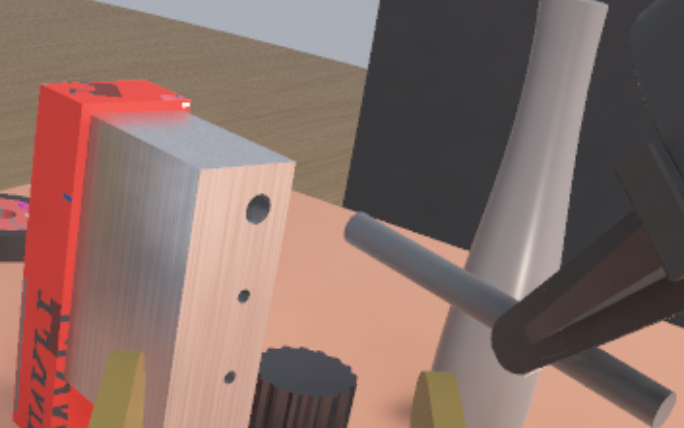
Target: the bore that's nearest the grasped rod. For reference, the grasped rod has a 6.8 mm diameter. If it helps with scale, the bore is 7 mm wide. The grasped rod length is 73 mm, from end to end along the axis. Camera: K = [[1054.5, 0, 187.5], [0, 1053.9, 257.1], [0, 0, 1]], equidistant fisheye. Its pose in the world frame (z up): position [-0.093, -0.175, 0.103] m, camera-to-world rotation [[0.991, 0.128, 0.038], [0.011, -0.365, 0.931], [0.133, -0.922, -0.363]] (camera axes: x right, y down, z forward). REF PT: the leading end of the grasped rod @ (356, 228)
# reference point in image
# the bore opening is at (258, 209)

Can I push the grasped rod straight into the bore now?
No. Swing the grasped rod's back end 3 deg up in the image, pivoting on its tip. Shift the grasped rod 6 mm down in the image. Then guide it straight in.
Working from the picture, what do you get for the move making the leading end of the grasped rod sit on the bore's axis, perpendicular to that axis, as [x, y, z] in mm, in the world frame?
[-2.2, -1.7, -5.0]
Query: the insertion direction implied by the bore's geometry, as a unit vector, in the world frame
[-0.61, 0.79, 0.00]
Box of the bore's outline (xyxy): [245, 193, 270, 224]
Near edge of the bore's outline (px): (248, 204)
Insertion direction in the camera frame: [-0.59, -0.37, 0.72]
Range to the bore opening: 22.6 cm
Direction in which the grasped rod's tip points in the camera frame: [-0.59, -0.42, 0.69]
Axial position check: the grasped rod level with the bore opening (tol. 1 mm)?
No
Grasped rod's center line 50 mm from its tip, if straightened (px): (559, 331)
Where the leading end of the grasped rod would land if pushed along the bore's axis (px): (271, 186)
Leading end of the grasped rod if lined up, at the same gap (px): (341, 253)
